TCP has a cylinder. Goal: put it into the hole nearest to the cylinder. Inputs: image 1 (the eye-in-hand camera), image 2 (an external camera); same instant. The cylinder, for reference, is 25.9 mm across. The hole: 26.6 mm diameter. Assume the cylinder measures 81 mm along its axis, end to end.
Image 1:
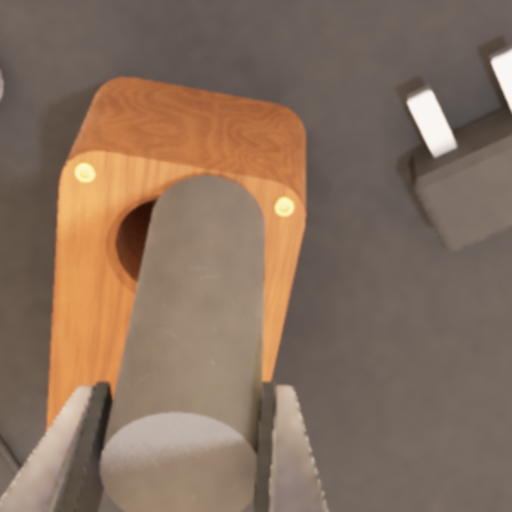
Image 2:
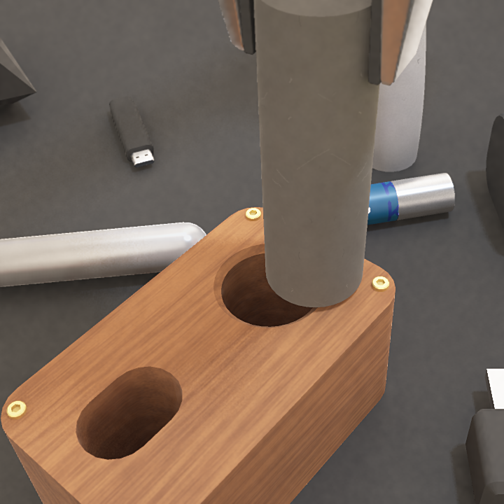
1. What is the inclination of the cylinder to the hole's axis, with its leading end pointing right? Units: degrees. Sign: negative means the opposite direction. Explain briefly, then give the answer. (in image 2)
Leading end at (314, 270)
50 mm back along its center line: (317, 116)
If it were straight, that would be at (312, 115)
The difference has a component of 4.6 px right
At about 4.54 px/mm, that's 4.6 / 4.54 = 1.0 mm
Its tail end leans asin(1.0 / 50) = 1° that way, so its leading end points left
Answer: -1
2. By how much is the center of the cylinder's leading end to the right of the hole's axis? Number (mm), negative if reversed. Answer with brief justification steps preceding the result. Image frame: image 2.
Leading end at (314, 270), hole at (270, 283)
Gap along the axis ≈ 2.0 mm
Pushed straight in, it lands at (314, 275)
Its miss has a component of 44.3 px right
Scale that way ≈ 3.74 px/mm
Offset = 44.3 / 3.74 = 11.8 mm
Answer: 11.8
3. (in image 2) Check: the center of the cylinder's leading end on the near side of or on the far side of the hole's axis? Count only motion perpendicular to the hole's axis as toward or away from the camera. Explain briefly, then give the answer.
Image 2: leading end at (314, 270), hole at (270, 283)
Image 1: leading end at (208, 226), hole at (172, 252)
Let g be the gap along the axis, d the offset away from image 2's camera, and s the offset to the right in image 2
s ≈ 11.8 mm
In image 2 it looks 2.7 mm out along the axis: 0.67 g + 0.74 d - 0.03 s = 2.7
In image 1 it looks -7.5 mm out along the axis: 0.52 g - 0.61 d - 0.59 s = -7.5
Solving: g = 1.8 mm, d = 2.5 mm
Answer: Far side
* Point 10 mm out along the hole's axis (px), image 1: (167, 275)
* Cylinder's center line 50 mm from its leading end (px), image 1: (193, 358)
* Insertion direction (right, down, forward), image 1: [-0.01, -0.59, 0.80]
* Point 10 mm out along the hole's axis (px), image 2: (268, 257)
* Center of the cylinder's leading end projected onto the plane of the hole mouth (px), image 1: (209, 222)
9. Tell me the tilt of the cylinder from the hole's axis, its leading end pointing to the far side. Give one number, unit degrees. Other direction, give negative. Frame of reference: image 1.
0
